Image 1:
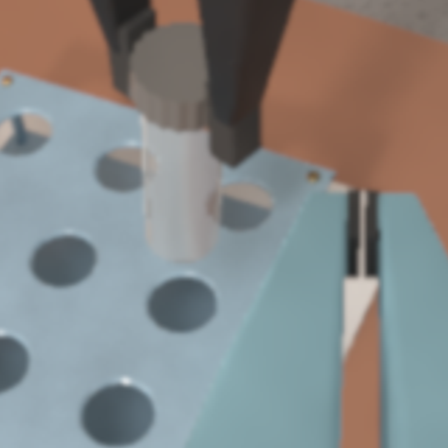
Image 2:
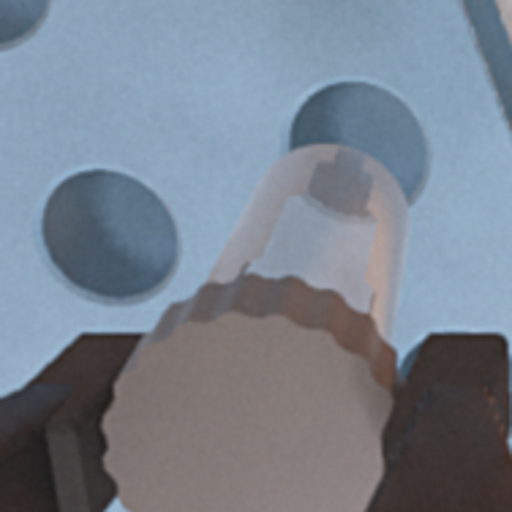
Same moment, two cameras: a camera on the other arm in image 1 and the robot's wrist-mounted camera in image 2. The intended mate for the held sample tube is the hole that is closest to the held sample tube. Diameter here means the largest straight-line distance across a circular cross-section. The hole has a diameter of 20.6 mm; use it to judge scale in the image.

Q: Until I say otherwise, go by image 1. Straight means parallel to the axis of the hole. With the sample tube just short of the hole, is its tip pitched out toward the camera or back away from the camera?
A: Back away from the camera

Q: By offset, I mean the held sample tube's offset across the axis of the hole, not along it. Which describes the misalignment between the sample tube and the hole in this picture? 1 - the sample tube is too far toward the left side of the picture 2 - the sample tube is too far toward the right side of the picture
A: 2

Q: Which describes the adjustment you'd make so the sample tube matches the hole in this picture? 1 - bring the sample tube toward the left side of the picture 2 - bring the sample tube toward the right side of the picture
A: 1

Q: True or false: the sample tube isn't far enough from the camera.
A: True

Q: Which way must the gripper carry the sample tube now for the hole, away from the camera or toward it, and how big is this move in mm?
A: Away from the camera, 3 mm.

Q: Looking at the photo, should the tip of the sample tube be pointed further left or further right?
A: It should be pointed further right.

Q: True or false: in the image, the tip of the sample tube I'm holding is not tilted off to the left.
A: False
